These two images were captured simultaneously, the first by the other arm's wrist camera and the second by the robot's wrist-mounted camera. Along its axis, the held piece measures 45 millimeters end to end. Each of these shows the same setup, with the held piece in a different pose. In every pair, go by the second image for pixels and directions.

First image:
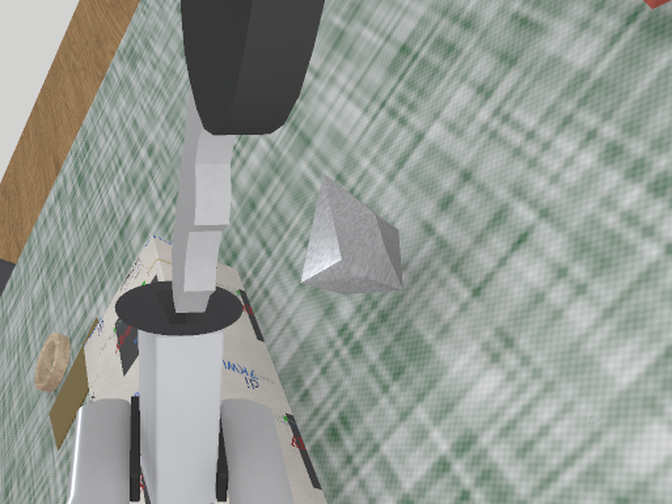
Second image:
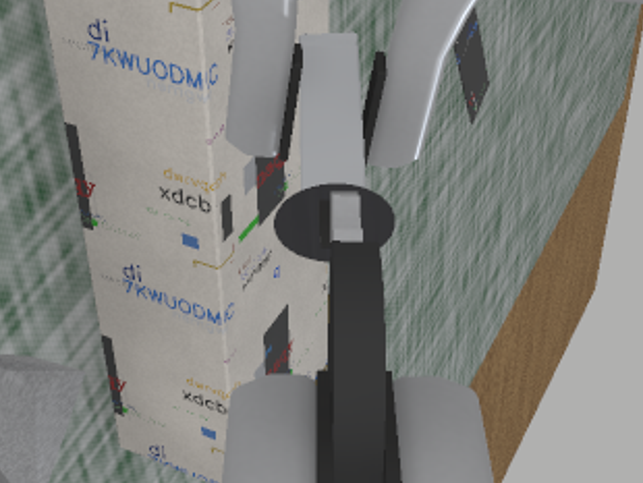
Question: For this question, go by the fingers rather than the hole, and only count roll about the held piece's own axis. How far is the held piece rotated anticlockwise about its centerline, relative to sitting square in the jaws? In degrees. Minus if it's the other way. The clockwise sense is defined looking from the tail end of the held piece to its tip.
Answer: 0
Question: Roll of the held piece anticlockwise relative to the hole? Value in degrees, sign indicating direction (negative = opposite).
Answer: -3
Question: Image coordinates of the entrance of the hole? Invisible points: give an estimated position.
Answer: [334, 224]
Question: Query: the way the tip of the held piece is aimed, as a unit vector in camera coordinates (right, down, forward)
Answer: [0.00, -0.56, 0.83]

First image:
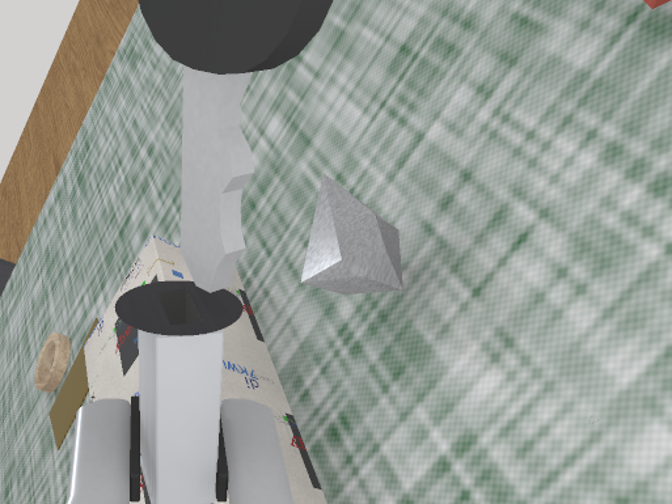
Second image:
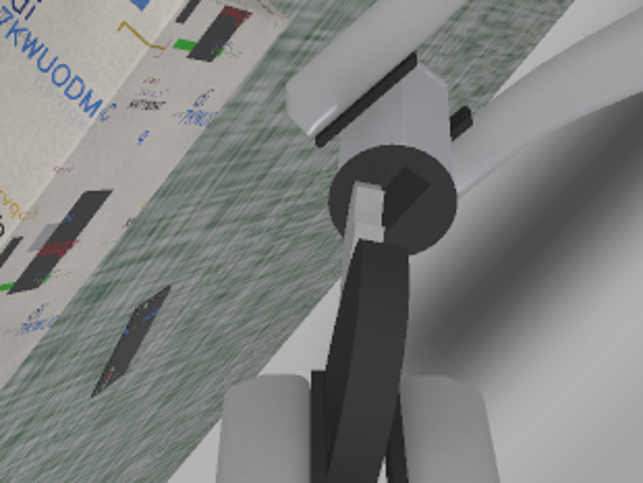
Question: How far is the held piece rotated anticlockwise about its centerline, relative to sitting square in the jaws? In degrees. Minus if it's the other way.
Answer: -10
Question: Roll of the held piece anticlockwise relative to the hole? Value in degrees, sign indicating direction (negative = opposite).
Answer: 27
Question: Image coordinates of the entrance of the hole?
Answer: [392, 202]
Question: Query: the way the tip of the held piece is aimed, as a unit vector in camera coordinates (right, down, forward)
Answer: [0.06, -0.58, 0.81]

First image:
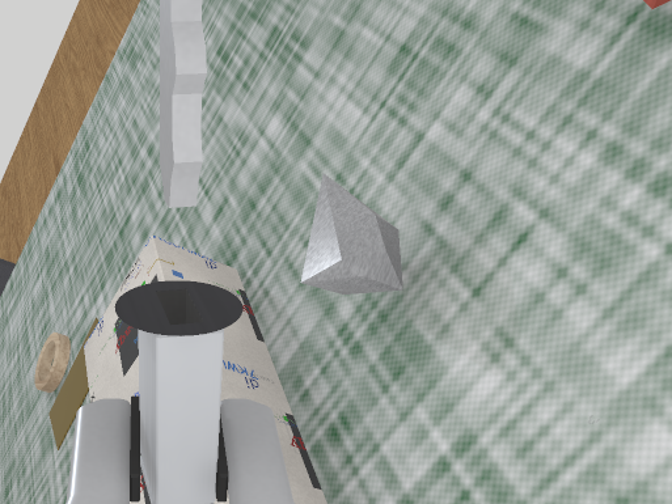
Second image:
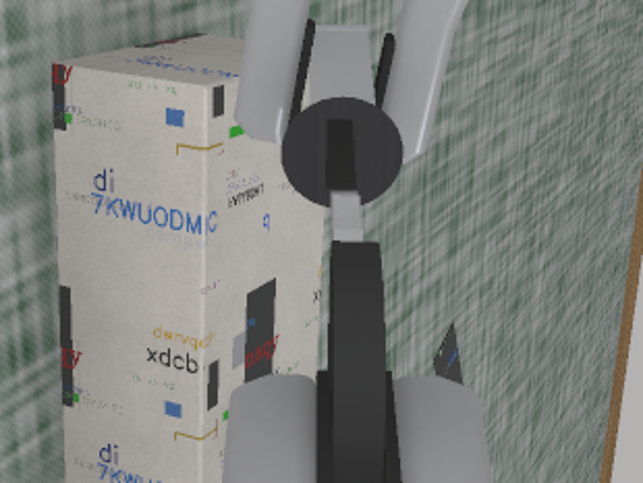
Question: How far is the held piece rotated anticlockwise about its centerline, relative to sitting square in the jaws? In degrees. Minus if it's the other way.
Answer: 0
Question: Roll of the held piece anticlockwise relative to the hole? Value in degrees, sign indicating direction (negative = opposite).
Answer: 0
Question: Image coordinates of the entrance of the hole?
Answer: [341, 154]
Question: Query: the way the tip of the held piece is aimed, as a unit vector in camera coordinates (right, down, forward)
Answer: [0.00, -0.56, 0.83]

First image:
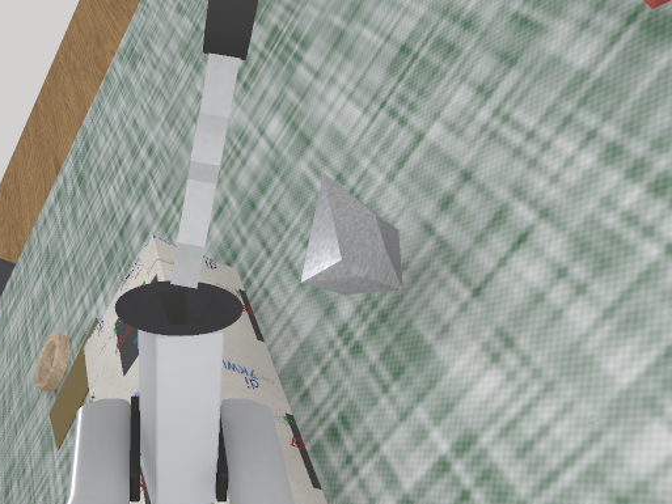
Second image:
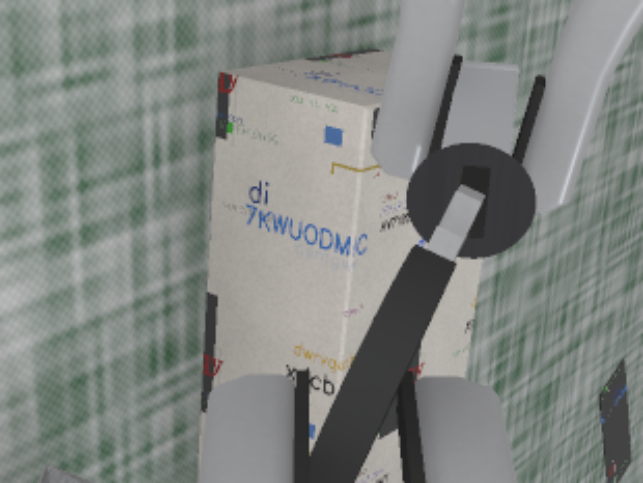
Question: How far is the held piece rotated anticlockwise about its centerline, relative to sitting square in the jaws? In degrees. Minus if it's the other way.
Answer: -16
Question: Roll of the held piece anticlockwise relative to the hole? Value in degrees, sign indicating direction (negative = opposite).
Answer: -17
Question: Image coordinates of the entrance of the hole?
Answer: [470, 202]
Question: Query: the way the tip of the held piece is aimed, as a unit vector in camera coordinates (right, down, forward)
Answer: [0.33, -0.56, 0.76]
